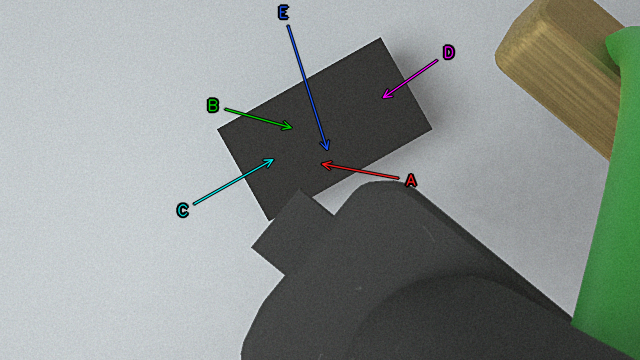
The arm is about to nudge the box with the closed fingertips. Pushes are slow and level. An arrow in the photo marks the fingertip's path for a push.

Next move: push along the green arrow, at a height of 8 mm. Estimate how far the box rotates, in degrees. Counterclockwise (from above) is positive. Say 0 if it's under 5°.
14
